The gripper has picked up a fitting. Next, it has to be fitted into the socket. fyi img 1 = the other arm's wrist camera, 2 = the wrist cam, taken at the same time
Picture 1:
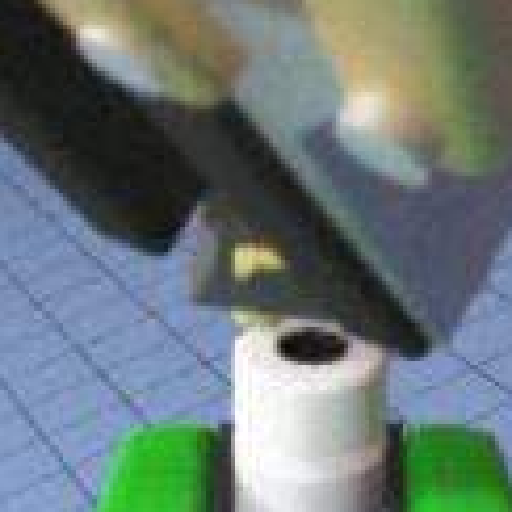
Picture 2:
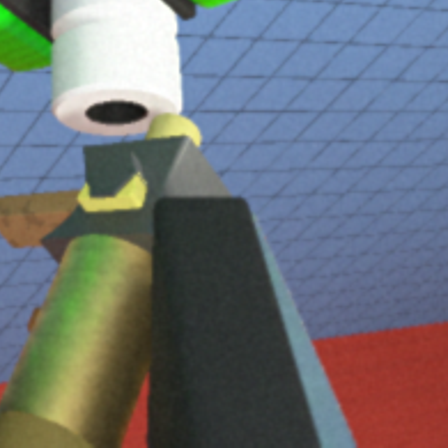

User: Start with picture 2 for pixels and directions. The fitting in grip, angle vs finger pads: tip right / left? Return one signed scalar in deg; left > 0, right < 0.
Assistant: -21.9

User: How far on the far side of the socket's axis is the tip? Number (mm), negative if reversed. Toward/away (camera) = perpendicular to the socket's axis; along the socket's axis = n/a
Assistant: +0.5

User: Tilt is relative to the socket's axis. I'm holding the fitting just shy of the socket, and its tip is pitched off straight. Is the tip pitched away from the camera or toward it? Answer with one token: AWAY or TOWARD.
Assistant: AWAY

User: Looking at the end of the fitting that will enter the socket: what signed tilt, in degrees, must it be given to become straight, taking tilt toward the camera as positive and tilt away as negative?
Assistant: 17.4°

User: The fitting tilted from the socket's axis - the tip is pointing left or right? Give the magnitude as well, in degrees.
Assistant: right, 20.5 degrees

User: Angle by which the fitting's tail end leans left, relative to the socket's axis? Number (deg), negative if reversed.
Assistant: +20.5

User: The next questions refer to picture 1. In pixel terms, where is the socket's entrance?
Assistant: (312, 346)

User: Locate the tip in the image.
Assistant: (259, 306)

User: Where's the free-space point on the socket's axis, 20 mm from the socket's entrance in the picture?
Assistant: (315, 91)

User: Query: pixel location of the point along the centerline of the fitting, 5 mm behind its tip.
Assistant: (268, 265)

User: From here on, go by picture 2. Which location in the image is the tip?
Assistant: (176, 130)

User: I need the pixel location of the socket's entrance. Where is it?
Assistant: (116, 112)

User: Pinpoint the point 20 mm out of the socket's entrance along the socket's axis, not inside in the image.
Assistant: (124, 358)

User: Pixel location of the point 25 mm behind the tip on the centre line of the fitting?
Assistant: (69, 399)

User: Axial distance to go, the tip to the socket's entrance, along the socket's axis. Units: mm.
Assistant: 1.5 mm

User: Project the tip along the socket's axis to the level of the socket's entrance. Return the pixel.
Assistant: (175, 113)

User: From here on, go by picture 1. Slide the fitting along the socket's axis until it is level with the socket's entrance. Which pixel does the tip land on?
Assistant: (259, 324)

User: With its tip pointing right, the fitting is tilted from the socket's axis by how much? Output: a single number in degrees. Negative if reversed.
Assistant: -7.6

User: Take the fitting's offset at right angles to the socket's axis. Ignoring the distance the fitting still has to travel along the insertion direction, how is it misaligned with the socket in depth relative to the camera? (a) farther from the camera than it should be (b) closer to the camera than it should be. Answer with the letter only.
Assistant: a

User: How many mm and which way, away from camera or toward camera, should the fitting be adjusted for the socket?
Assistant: 3.2 mm toward the camera.
